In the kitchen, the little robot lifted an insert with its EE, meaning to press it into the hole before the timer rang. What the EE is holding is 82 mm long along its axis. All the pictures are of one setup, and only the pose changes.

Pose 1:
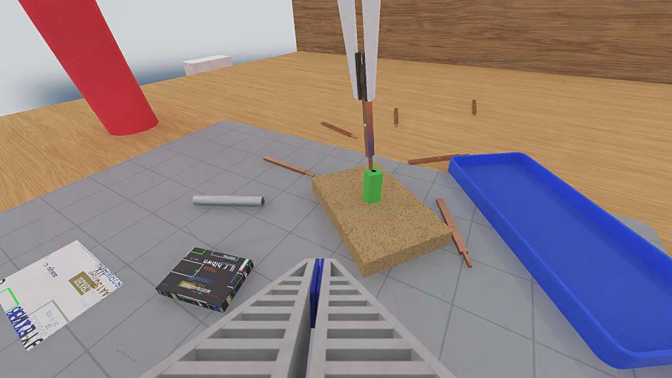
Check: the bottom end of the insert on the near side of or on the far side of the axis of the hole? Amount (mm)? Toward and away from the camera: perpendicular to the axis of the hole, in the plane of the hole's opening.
1.5 mm to the near side
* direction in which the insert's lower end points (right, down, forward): [0.13, 0.78, 0.62]
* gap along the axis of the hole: 2.5 mm

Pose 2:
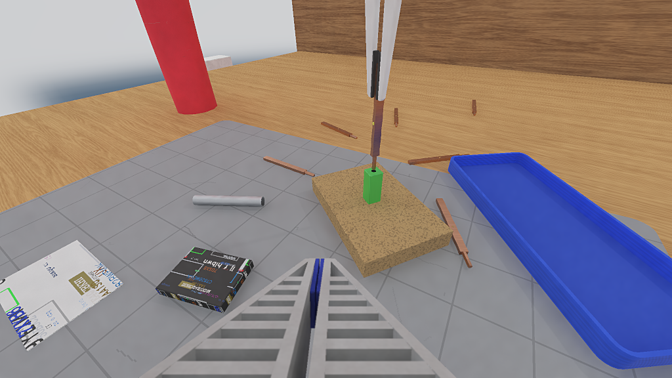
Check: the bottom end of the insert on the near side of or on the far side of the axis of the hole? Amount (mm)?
0.1 mm to the far side
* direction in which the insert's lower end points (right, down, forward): [0.02, 0.80, 0.60]
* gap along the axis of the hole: 1.8 mm

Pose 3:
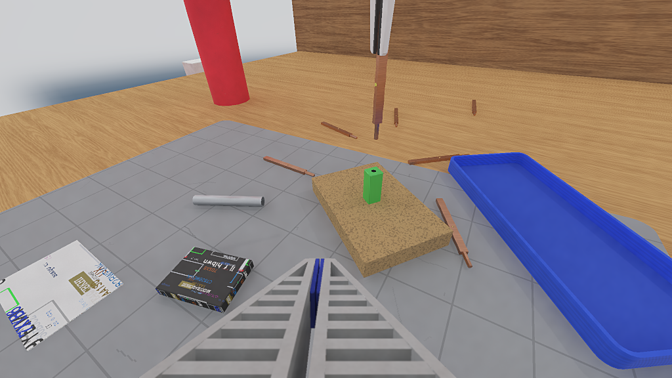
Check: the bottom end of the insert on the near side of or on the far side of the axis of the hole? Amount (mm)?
0.0 mm
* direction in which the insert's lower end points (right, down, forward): [0.03, 0.80, 0.60]
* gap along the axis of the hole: 29.6 mm

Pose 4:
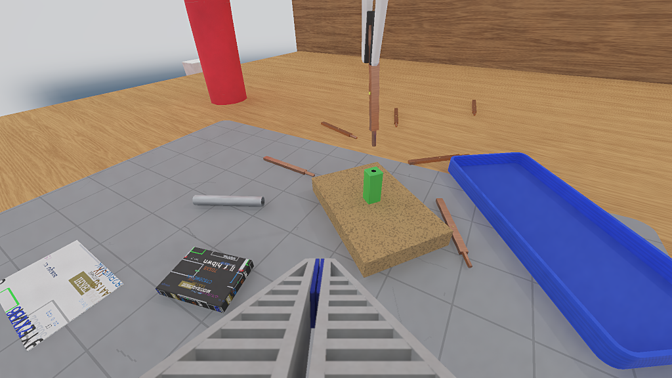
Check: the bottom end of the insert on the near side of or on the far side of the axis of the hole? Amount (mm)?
1.2 mm to the far side
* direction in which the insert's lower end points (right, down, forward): [0.08, 0.85, 0.52]
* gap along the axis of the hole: 22.9 mm

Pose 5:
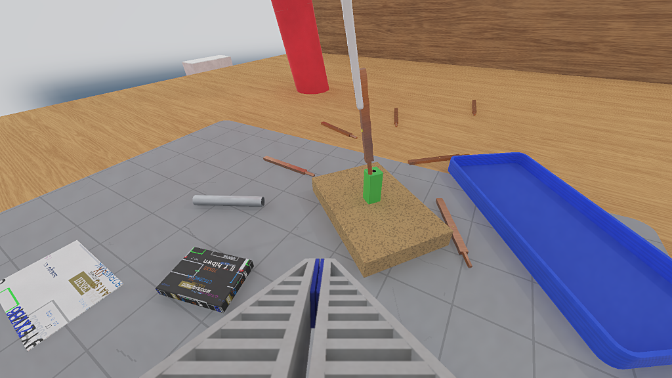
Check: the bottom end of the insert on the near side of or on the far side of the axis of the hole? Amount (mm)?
7.8 mm to the near side
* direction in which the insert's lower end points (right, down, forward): [0.16, 0.75, 0.65]
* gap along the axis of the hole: 1.9 mm

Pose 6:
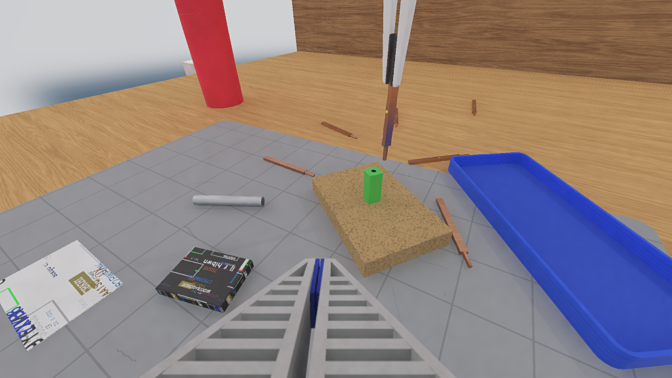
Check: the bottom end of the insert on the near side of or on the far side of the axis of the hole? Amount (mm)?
1.5 mm to the far side
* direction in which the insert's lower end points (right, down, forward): [0.00, 0.80, 0.60]
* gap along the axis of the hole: 10.8 mm
